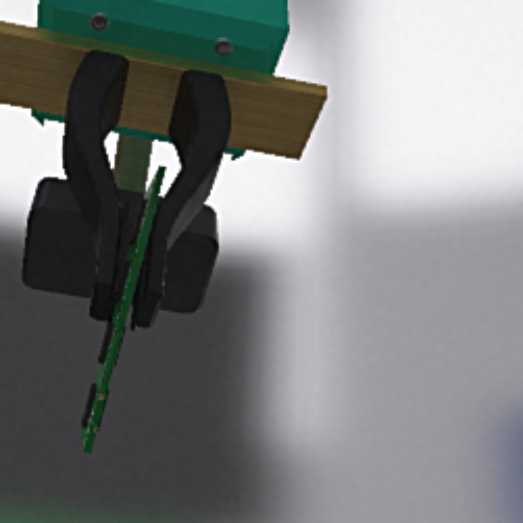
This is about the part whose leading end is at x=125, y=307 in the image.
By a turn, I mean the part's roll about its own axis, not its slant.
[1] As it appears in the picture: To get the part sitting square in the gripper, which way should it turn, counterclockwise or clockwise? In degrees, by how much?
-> counterclockwise, 6°
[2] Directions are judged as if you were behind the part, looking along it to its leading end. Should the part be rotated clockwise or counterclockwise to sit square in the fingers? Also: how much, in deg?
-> clockwise, 6°
